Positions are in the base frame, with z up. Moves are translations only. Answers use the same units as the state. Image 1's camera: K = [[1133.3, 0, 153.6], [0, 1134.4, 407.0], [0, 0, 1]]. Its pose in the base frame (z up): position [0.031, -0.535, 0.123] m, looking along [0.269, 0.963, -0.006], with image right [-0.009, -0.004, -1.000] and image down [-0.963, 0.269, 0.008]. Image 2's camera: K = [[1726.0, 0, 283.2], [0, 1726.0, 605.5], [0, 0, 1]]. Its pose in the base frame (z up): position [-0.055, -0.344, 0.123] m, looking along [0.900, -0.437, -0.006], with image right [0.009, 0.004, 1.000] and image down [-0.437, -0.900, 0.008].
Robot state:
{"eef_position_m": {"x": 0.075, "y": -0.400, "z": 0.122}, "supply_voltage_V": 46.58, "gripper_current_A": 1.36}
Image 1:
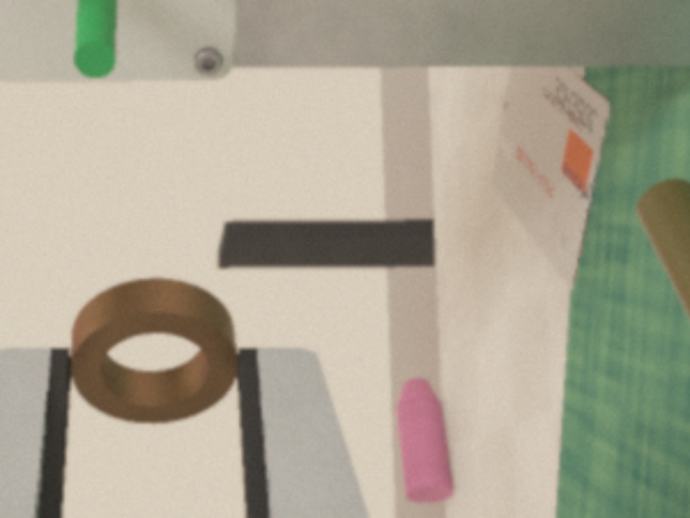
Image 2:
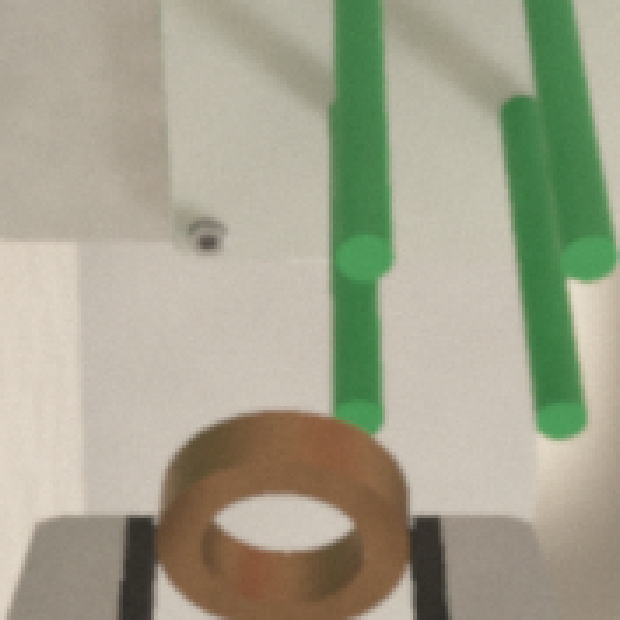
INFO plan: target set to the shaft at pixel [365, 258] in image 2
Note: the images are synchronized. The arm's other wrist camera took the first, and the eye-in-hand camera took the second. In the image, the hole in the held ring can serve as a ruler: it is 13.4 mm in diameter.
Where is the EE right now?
{"x": 0.075, "y": -0.400, "z": 0.122}

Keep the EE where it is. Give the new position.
{"x": 0.075, "y": -0.400, "z": 0.122}

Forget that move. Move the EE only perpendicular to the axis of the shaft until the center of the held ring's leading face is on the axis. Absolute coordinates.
{"x": 0.079, "y": -0.410, "z": 0.130}
